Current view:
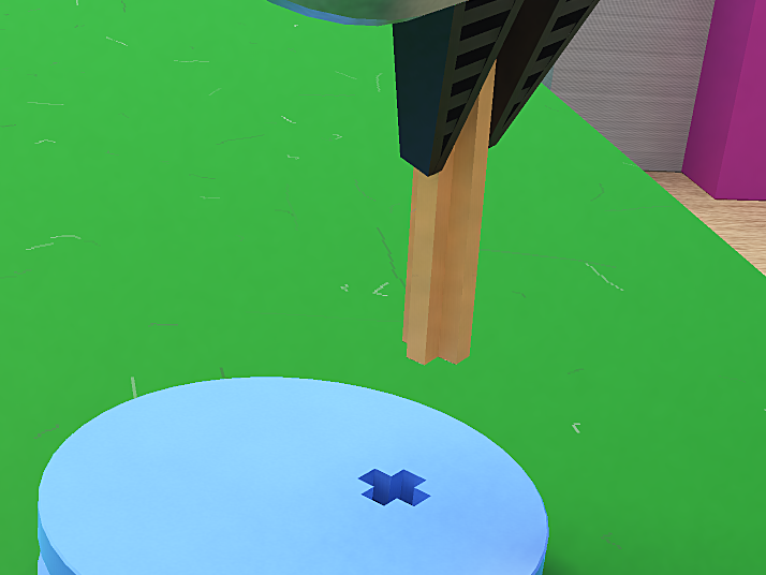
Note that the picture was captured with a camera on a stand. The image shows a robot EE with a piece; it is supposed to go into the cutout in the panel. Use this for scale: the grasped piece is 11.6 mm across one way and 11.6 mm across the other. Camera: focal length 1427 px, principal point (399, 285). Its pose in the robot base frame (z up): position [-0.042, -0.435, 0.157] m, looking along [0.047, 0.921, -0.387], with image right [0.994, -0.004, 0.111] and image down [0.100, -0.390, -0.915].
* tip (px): (435, 349)
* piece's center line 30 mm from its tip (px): (447, 190)
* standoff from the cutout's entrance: 30 mm
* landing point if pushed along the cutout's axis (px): (415, 496)

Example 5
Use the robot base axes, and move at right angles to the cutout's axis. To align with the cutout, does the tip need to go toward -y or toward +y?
+y

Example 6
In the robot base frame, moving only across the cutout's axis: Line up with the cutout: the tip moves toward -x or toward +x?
-x

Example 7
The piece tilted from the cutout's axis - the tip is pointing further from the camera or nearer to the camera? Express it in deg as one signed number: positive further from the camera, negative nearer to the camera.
+5

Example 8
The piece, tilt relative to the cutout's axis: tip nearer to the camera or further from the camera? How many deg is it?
further, 5°

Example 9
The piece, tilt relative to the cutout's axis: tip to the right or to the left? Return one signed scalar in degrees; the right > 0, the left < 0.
+3

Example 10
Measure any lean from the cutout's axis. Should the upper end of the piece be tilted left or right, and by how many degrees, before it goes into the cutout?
Right, 3 degrees

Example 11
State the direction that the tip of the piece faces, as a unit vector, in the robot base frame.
[0.06, 0.08, -1.00]

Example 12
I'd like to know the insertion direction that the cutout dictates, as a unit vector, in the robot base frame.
[0.00, 0.00, -1.00]

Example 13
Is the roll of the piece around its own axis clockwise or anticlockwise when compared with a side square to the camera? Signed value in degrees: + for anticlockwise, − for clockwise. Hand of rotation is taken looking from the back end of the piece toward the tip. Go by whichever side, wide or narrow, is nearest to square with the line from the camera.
-34

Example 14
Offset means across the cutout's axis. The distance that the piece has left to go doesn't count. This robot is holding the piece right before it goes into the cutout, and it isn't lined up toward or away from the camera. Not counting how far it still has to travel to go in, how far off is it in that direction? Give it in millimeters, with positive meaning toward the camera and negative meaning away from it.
+2 mm

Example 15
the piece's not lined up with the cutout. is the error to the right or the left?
to the right

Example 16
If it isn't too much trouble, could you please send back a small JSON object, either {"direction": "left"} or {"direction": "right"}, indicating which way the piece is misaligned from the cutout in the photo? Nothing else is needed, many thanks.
{"direction": "right"}
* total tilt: 6°
